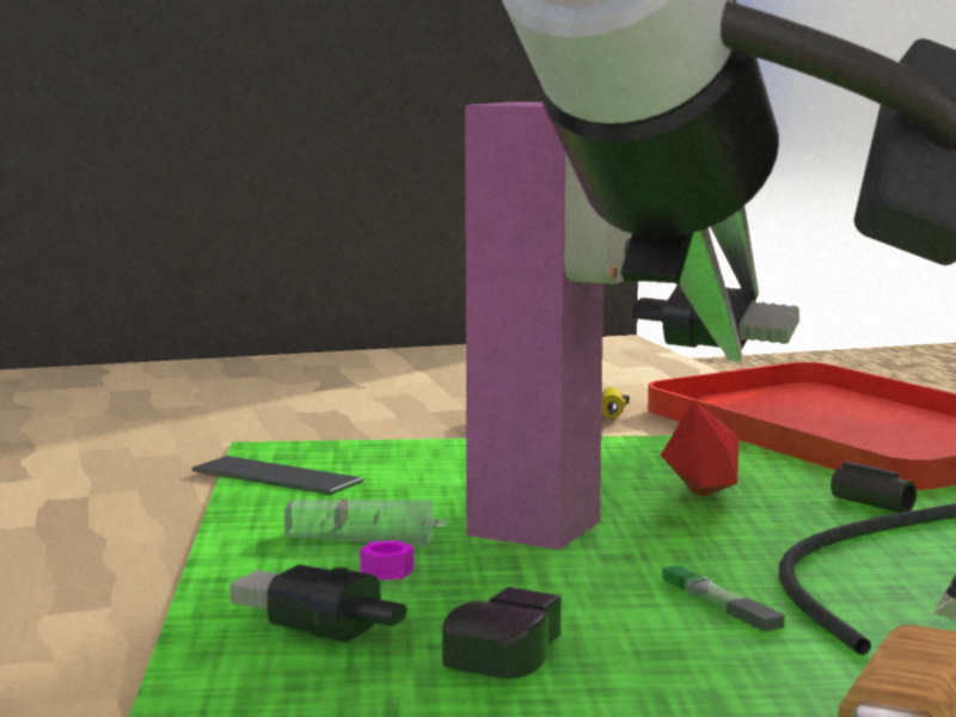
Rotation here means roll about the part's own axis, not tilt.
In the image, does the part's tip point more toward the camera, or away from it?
Away
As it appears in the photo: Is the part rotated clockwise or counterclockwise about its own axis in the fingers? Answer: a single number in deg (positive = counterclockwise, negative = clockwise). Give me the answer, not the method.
-24
